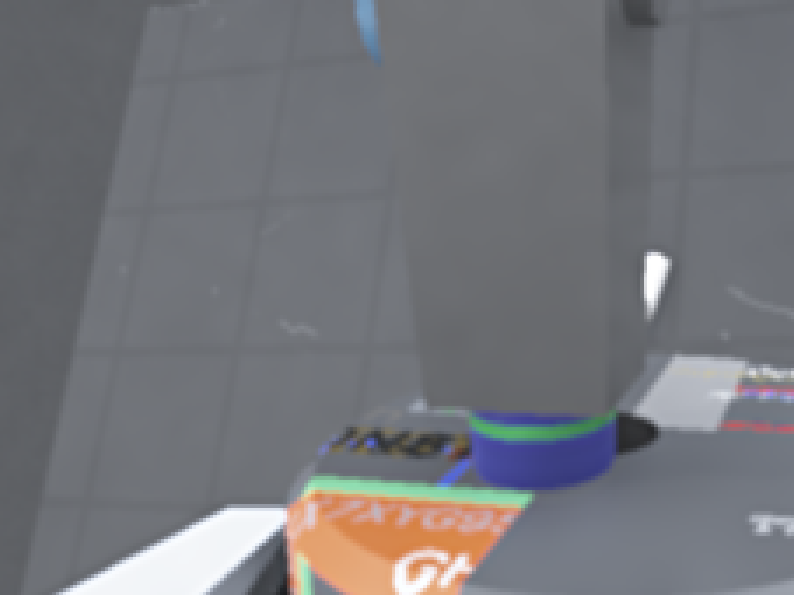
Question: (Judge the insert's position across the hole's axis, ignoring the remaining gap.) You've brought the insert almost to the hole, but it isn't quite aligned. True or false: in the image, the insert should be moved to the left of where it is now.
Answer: False
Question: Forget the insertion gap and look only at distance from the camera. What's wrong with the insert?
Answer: Too close to the camera.
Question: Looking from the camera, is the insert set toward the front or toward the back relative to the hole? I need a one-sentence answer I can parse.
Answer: It is set toward the front.
